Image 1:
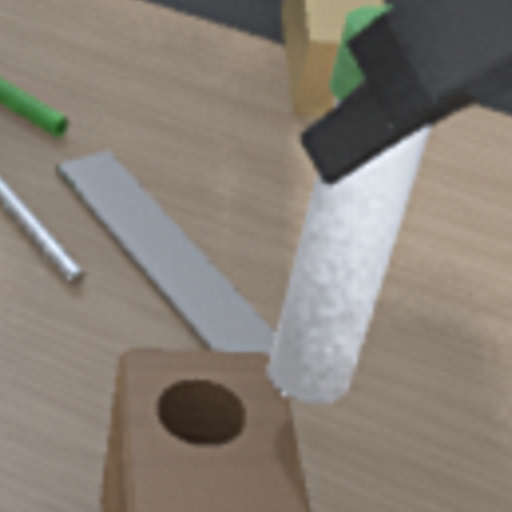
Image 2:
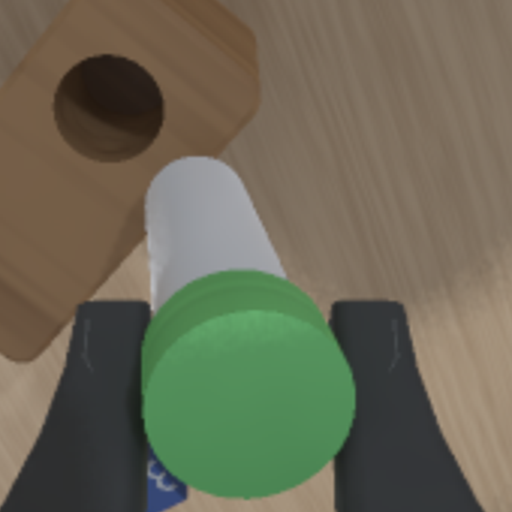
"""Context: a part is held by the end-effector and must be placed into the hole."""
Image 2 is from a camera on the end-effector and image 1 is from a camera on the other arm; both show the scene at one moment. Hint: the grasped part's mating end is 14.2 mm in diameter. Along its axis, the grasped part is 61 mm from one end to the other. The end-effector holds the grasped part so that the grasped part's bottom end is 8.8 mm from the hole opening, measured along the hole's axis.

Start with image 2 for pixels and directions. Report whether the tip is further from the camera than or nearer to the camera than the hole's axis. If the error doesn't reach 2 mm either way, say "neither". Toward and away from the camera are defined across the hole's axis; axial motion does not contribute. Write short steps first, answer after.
Image 2: tip at [196, 204], hole at [108, 109]
Image 1: tip at [307, 381], hole at [201, 412]
Let g be the gap along the axis, d the offset away from image 2's camera, and s the offset to the right in image 2
s ≈ 15.7 mm
In image 2 it looks 6.3 mm out along the axis: 0.29 g + 0.94 d - 0.19 s = 6.3
In image 1 it looks 9.1 mm out along the axis: 0.69 g - 0.57 d + 0.45 s = 9.1
Solving: g = 8.9 mm, d = 7.1 mm
Answer: further
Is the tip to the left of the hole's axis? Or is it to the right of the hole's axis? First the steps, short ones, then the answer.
Tip at [196, 204], hole at [108, 109]
Gap along the axis ≈ 8.8 mm
Pushed straight in, it lands at [198, 183]
Its miss has a component of 107.3 px to the right
Scale that way ≈ 6.85 px/mm
Offset = 107.3 / 6.85 = 15.7 mm
Answer: right
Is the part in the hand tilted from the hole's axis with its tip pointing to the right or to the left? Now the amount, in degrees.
left, 5 degrees
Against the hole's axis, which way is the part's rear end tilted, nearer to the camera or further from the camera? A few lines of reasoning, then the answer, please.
Tip at [196, 204]
50 mm back along its center line: [235, 352]
If it were straight, that would be at [172, 398]
The difference has a component of 56.8 px nearer to the camera
At about 9.51 px/mm, that's 56.8 / 9.51 = 6.0 mm
Its rear end leans asin(6.0 / 50) = 7° that way, so its tip points further from the camera
Answer: nearer
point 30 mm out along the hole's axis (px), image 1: [230, 283]
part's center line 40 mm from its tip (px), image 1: [367, 169]
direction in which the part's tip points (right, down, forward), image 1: [-0.10, 0.75, 0.65]
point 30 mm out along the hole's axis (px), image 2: [74, 177]
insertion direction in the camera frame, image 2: [0.00, -0.39, 0.92]
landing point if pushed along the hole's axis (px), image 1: [296, 415]
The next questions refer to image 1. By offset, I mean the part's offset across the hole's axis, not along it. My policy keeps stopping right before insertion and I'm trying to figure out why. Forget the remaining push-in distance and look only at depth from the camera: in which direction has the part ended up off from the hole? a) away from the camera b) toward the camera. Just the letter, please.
a
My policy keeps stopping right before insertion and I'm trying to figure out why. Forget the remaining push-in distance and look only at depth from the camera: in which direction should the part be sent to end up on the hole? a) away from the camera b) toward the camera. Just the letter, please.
b
